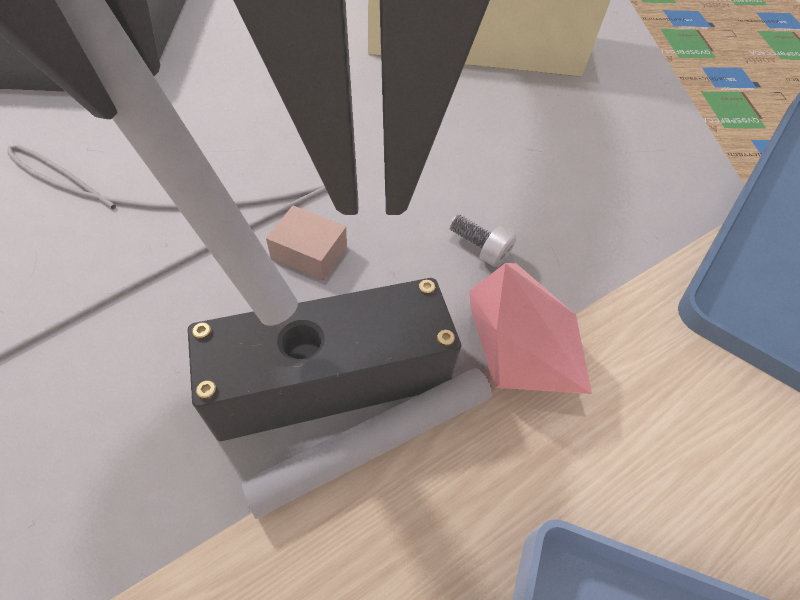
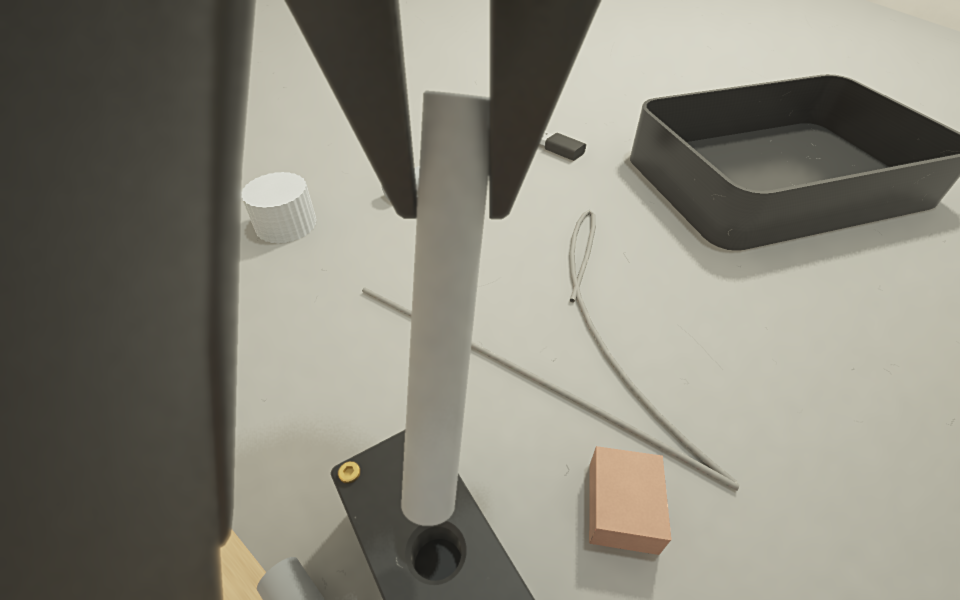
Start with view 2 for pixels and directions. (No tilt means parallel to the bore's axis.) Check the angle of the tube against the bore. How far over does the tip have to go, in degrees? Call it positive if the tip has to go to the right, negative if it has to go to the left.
+12°
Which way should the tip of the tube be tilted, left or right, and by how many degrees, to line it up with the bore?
Right, 12 degrees
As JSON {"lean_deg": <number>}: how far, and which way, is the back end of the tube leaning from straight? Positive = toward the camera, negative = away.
{"lean_deg": -23}
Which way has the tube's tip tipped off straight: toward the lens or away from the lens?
Toward the lens, by 23°.
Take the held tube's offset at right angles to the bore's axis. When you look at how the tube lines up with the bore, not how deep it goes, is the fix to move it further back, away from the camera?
No
